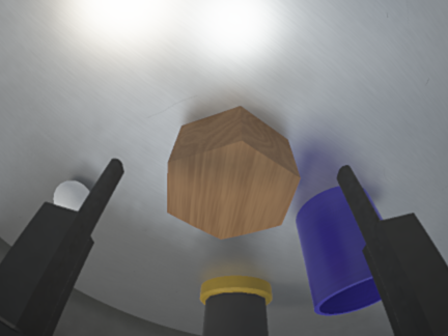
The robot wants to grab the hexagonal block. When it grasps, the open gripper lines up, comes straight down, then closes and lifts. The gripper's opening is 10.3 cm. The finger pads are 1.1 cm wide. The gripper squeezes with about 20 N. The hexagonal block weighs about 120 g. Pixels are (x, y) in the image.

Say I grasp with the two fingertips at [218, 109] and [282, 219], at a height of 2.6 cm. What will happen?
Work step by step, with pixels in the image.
Way in: clear.
The fingers overlap it by 1.6 cm from their tips.
Width at the pads: 7.5 cm
Once gripped, the pads press on it head-on.
Weight: about 120 g
Center of mass: [230, 177], 1.7 cm horizontally from the middle of where it's gripped
The pads can hold that.
Answer: It's held firmly, and lifts cleanly.
